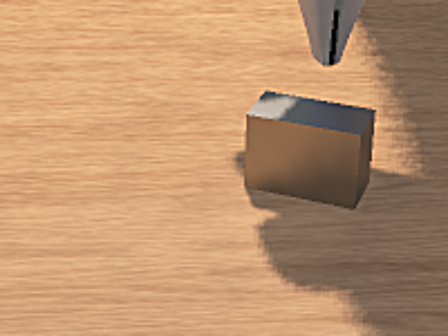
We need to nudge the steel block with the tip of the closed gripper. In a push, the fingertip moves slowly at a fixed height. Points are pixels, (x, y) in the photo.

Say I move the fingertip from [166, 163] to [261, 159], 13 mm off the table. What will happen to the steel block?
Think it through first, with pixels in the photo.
In the photo, it goes mostly right.
The center of mass is at [309, 148]. Projected to the push's height, it's at [308, 160].
The push's line passes through the center of mass.
Pushing right, through the center of mass, slides it with almost no turn.
Answer: It slides along with almost no turn.
